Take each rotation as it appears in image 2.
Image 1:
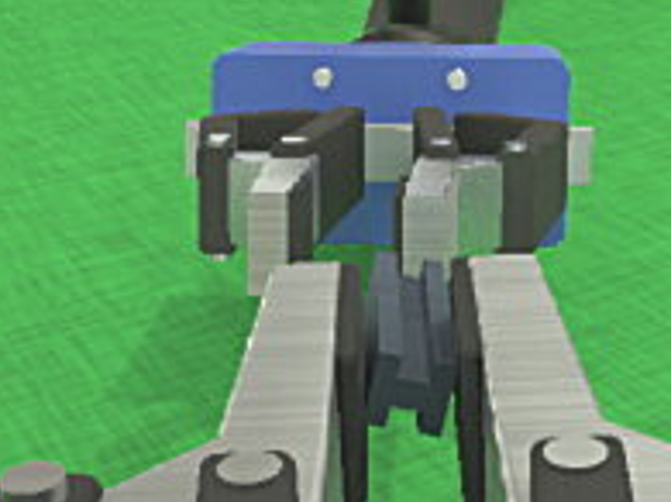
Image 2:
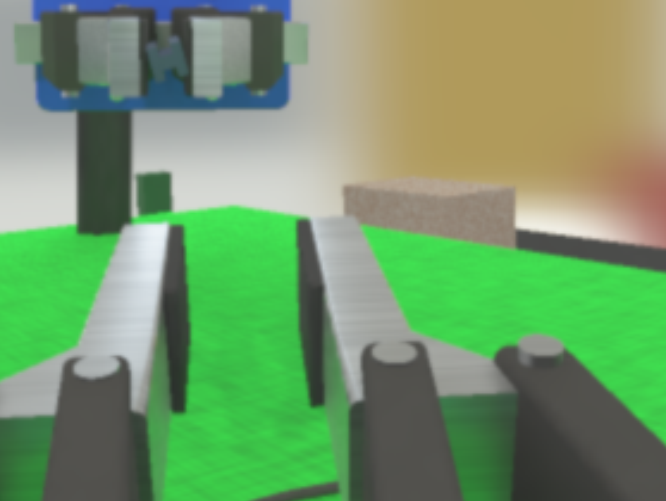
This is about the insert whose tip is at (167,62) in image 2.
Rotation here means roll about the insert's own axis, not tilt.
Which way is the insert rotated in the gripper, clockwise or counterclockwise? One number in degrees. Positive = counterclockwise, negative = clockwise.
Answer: 14

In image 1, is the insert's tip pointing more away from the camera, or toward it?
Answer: away

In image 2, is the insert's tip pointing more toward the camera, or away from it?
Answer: toward
